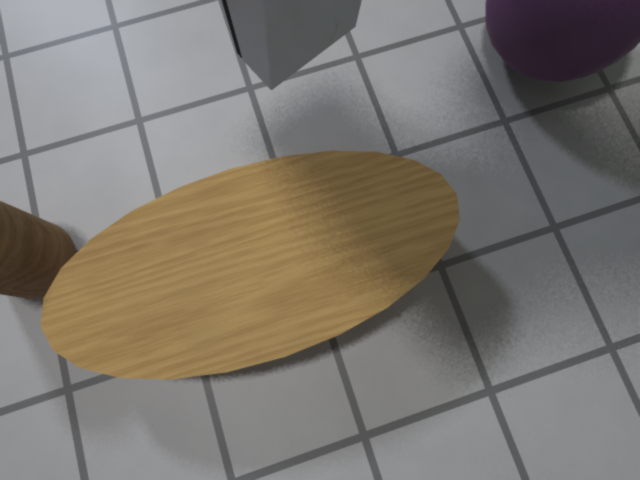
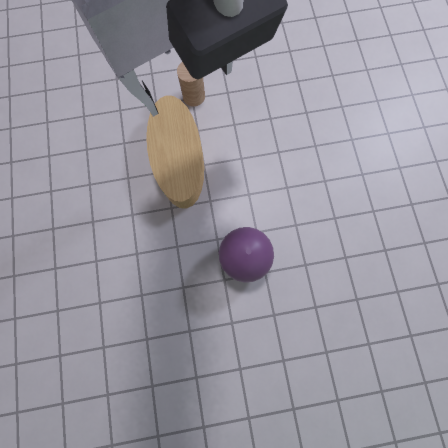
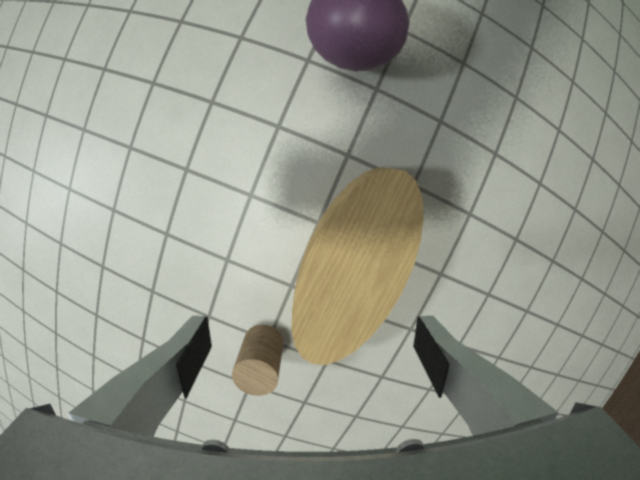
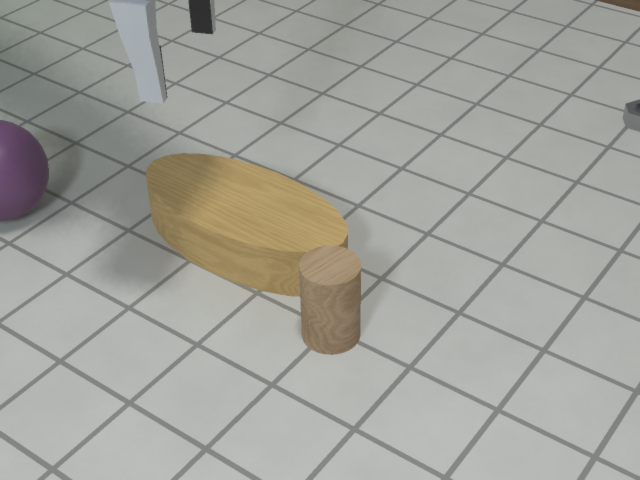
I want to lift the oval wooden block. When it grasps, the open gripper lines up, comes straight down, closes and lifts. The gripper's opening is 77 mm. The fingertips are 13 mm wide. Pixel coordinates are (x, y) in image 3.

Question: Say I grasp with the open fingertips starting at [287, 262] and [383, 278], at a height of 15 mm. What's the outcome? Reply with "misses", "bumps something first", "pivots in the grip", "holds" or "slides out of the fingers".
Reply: bumps something first
